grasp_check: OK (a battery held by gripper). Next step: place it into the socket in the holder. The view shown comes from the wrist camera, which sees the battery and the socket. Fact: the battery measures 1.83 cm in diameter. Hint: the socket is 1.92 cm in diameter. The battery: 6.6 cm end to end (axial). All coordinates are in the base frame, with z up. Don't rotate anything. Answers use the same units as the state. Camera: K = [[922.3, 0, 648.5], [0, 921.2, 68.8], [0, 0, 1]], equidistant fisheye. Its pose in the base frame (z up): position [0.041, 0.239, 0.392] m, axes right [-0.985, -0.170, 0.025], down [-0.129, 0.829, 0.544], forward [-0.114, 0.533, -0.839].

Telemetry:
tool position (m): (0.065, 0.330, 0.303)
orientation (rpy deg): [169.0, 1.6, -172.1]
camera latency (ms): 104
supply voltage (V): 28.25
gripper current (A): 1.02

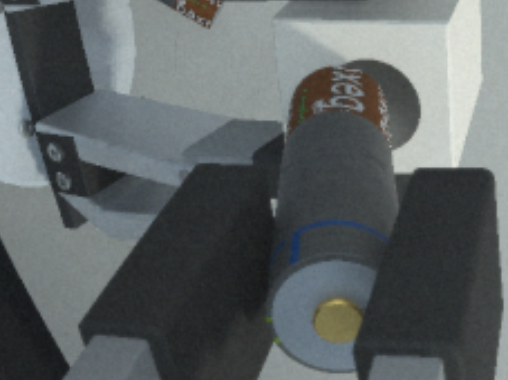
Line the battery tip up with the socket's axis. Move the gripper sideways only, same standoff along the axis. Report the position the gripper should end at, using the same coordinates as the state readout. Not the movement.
(0.059, 0.329, 0.303)
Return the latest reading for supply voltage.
28.25 V
